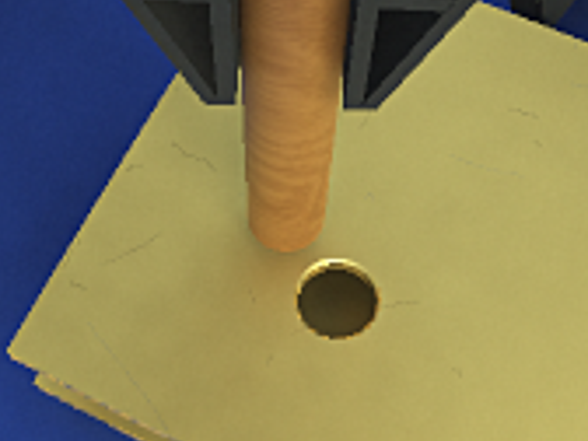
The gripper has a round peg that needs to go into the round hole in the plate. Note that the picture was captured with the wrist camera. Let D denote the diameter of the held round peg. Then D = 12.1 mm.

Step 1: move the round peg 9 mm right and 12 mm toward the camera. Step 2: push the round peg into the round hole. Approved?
Yes. It's already straight, so go ahead.
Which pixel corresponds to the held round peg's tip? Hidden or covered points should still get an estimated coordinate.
(285, 220)
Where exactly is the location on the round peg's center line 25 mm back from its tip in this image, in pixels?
(289, 140)
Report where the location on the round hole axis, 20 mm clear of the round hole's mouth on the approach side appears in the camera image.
(348, 245)
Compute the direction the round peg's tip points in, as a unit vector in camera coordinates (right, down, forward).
[0.02, 0.51, 0.86]
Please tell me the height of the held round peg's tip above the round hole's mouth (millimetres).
0
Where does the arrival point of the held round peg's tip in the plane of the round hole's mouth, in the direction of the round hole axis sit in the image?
(285, 221)
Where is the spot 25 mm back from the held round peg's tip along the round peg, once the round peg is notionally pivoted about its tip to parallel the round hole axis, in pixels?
(289, 140)
